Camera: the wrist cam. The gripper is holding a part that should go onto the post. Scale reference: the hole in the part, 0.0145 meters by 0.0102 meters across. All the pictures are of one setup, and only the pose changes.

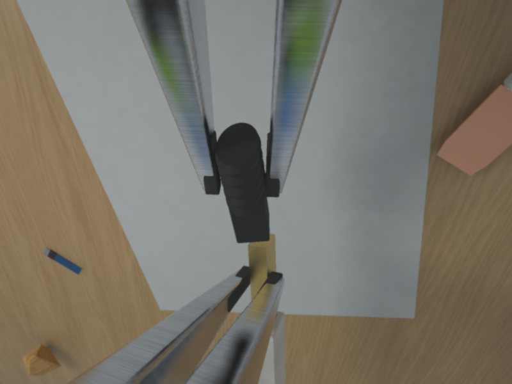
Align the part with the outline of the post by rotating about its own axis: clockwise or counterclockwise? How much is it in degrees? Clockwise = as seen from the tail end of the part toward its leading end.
Clockwise, 19°

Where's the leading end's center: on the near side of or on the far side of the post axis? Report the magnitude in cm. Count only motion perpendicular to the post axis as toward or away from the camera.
Near side, 0.20 cm

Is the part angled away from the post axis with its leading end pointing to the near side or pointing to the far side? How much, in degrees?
Far side, 17°

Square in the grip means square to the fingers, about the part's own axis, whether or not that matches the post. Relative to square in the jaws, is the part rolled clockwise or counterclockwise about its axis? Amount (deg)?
Counterclockwise, 2°

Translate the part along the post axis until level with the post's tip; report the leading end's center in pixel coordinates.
(254, 242)

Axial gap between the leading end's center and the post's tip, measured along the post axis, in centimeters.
0.82 cm

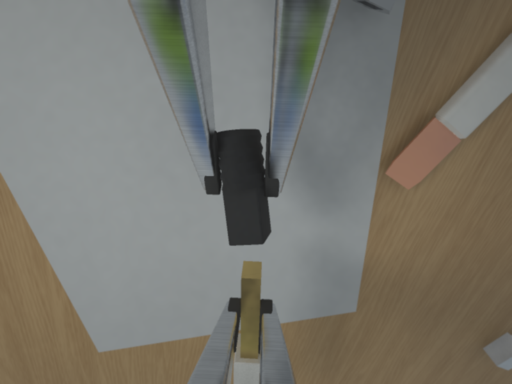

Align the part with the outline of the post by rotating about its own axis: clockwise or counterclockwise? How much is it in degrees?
Counterclockwise, 9°

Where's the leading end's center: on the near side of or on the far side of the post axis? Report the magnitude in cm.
Near side, 0.60 cm

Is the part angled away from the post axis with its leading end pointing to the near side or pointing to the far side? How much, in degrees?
Near side, 16°

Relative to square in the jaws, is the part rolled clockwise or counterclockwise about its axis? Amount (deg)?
Clockwise, 11°

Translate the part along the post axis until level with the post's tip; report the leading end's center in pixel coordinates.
(250, 277)

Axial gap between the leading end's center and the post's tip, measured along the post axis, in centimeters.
2.11 cm

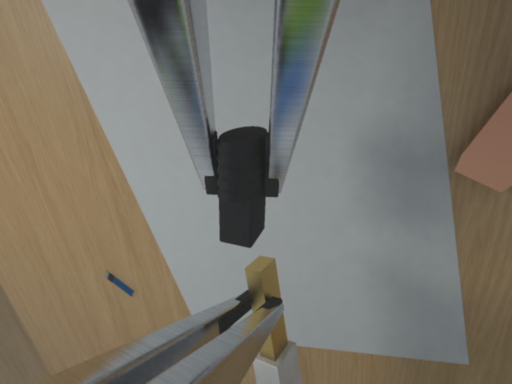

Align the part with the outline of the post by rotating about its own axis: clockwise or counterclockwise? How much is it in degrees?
Clockwise, 14°

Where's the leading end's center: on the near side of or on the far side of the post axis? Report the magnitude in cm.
Near side, 0.59 cm

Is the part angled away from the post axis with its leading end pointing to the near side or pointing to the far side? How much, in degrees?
Far side, 9°

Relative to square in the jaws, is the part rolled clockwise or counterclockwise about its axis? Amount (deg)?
Clockwise, 17°

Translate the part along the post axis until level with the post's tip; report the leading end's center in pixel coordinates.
(249, 271)

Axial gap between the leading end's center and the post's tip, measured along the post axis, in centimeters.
1.91 cm

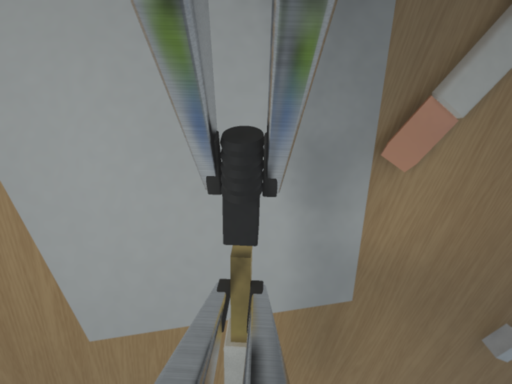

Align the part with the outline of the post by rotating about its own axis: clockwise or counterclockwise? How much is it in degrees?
0°

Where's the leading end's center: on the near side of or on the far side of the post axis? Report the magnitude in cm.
0.00 cm

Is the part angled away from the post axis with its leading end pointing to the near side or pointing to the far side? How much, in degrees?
0°

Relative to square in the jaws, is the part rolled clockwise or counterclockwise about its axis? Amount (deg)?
0°

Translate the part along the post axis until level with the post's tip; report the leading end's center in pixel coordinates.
(241, 249)

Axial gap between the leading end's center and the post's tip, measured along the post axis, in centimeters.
0.80 cm

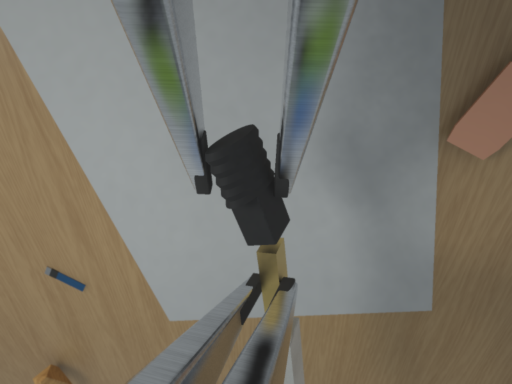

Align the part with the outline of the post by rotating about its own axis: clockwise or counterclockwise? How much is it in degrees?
Counterclockwise, 6°

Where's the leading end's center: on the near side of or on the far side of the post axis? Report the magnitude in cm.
Near side, 0.02 cm

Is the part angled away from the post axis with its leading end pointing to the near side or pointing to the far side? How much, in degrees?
Near side, 1°

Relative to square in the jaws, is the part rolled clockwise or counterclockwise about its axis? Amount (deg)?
Clockwise, 23°

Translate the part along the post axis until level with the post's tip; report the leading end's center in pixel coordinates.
(270, 244)

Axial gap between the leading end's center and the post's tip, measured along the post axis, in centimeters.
0.66 cm

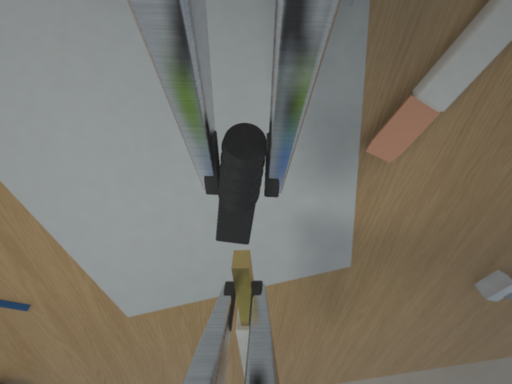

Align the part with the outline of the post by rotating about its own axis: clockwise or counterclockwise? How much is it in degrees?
0°

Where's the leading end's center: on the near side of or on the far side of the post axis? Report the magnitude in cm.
Near side, 0.93 cm

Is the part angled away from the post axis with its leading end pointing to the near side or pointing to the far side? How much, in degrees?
Far side, 3°

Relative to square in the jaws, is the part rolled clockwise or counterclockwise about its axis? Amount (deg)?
Counterclockwise, 1°

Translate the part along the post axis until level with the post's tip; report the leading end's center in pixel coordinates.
(240, 272)

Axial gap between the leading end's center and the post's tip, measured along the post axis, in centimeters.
2.99 cm

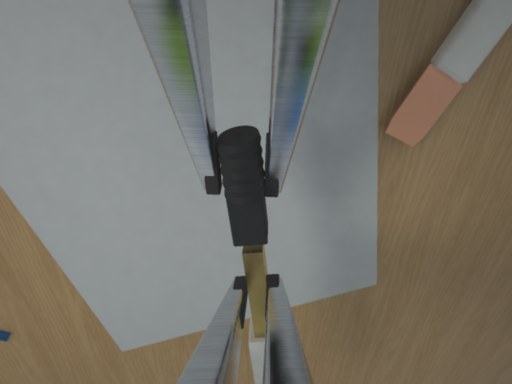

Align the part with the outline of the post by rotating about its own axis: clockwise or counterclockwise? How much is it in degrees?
0°

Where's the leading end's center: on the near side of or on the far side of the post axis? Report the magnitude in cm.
0.00 cm

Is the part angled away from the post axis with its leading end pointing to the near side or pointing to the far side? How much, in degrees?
0°

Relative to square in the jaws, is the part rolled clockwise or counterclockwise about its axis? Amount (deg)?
0°

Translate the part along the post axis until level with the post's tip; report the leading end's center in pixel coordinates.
(253, 244)

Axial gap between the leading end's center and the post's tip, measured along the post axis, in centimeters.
0.58 cm

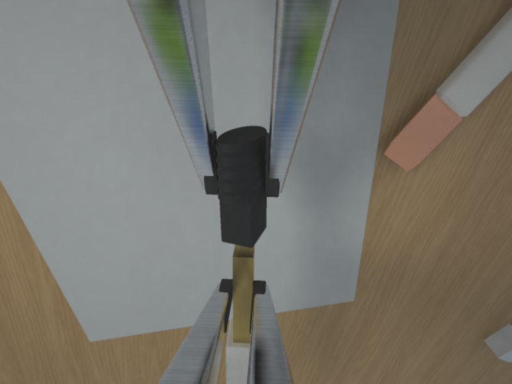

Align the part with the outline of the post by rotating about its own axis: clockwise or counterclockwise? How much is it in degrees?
Counterclockwise, 18°

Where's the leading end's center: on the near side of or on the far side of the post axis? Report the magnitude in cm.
Far side, 0.16 cm

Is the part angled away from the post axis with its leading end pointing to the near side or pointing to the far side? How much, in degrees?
Far side, 1°

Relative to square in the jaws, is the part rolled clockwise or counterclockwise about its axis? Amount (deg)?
Clockwise, 18°

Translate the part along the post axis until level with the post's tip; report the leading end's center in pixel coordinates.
(244, 246)

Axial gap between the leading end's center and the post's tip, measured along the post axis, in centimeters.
0.69 cm
